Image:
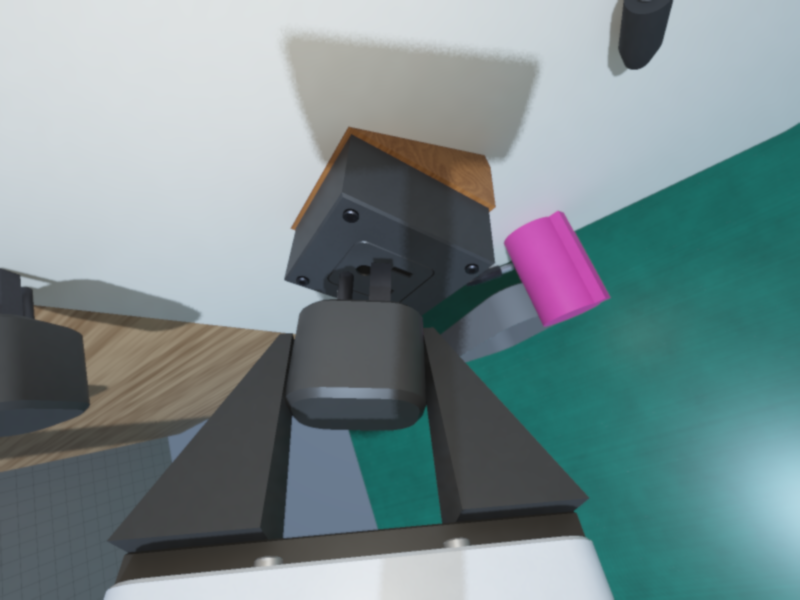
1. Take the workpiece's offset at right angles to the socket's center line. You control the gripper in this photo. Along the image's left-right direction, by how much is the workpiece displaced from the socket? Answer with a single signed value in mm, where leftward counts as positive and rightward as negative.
+5 mm
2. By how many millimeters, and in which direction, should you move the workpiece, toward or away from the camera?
6 mm away from the camera
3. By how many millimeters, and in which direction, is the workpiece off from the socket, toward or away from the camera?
6 mm toward the camera
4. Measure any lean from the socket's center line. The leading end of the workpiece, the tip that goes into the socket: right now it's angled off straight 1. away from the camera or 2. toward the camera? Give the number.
1
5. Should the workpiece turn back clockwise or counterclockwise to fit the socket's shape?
clockwise
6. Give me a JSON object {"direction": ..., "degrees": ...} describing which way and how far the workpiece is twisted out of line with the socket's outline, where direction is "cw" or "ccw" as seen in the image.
{"direction": "ccw", "degrees": 28}
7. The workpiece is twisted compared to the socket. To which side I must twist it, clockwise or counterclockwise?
Clockwise
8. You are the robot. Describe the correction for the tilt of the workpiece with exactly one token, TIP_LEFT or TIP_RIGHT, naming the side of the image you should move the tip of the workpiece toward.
TIP_RIGHT
